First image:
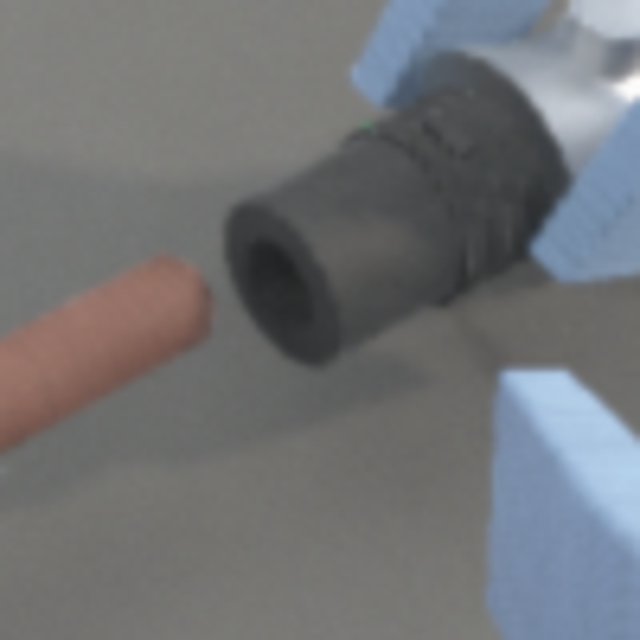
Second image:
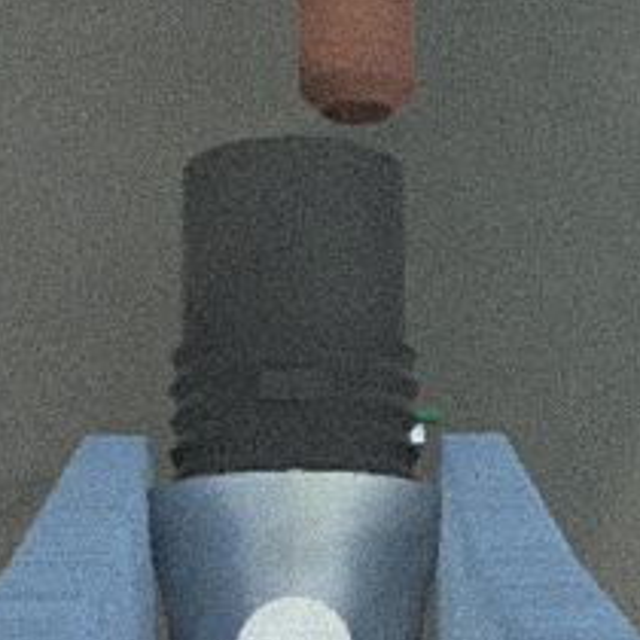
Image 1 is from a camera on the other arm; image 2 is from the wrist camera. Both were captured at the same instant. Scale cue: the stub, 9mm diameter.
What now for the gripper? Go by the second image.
Move the grasped attachment 5 mm to the right and 2 mm further from the camera. Then push it straight on.
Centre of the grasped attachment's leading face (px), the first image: [278, 286]
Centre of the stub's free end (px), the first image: [196, 290]
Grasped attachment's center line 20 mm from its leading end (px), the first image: [444, 194]
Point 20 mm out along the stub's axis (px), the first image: [363, 200]
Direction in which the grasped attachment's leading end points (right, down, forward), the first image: [-0.81, 0.45, -0.37]
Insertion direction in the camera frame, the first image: [-0.81, 0.44, -0.38]
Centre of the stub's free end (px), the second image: [357, 112]
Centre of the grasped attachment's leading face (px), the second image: [293, 173]
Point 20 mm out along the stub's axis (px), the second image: [360, 368]
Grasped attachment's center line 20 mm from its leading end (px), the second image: [294, 434]
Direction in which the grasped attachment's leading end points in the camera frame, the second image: [0.00, -0.98, 0.21]
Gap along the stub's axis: 5 mm
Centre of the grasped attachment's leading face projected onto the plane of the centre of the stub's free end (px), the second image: [293, 104]
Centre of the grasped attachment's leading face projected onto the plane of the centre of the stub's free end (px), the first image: [231, 312]
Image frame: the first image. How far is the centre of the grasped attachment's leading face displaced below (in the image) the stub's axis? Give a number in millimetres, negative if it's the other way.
3
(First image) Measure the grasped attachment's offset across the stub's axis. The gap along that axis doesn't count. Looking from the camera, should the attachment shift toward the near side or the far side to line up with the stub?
Far side
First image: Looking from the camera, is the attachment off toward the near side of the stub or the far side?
Near side
